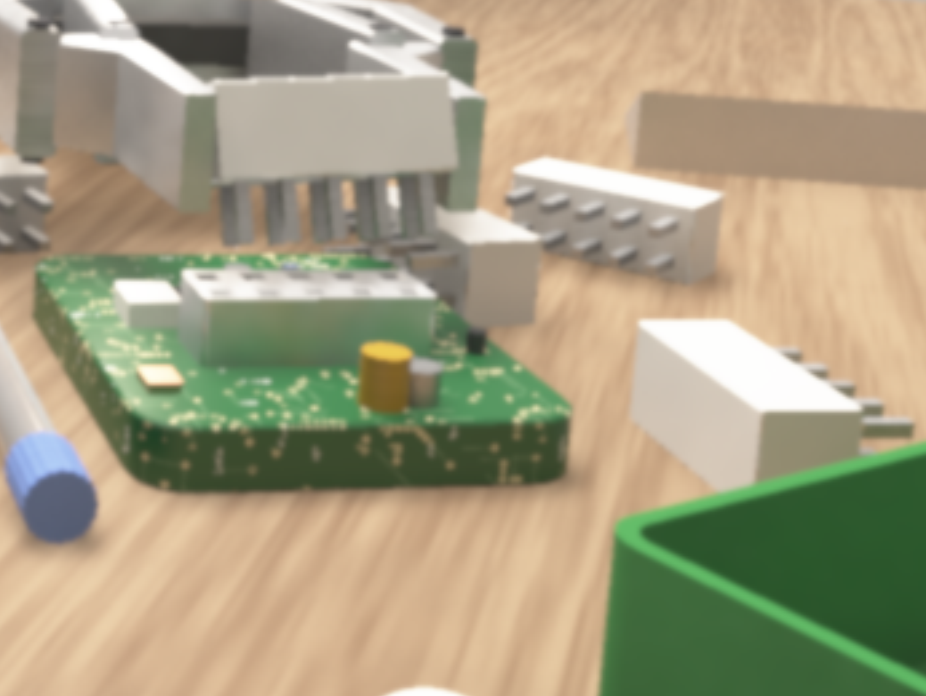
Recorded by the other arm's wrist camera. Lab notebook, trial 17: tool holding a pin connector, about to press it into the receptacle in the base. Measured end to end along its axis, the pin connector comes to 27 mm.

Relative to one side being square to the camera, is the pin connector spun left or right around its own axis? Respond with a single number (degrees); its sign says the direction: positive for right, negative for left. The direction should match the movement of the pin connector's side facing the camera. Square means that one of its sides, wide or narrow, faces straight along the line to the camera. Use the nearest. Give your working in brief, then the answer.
Across its lower end, its midline runs from [231, 246] to [426, 236]
Square to the camera, that would run from [226, 248] to [434, 234]
So it's rolled about 20° right
Final answer: 20

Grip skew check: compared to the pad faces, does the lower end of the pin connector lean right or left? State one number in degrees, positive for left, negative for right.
-3

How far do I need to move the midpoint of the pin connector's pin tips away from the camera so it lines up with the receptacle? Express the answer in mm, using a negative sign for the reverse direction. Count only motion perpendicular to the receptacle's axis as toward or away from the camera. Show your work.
Lower end at [329, 241], receptacle at [308, 283]
Gap along the axis ≈ 4.9 mm
Pushed straight in, it lands at [327, 269]
Its miss has a component of 15.9 px away from the camera
Scale that way ≈ 1.68 px/mm
Offset = 15.9 / 1.68 = 9.5 mm
Final answer: -9.5

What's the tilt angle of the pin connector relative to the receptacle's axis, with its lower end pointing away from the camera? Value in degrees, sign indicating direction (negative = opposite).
-18

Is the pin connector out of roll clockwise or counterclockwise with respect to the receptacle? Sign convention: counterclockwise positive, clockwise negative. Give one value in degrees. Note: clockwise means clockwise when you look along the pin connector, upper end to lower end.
0

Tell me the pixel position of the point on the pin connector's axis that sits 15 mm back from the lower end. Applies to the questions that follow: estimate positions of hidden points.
[321, 151]

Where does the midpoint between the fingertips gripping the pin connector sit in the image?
[334, 154]

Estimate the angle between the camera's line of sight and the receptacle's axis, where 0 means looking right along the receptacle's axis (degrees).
74

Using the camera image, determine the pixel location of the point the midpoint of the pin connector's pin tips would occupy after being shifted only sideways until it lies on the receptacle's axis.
[310, 254]

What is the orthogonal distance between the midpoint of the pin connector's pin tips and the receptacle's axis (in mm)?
9.9
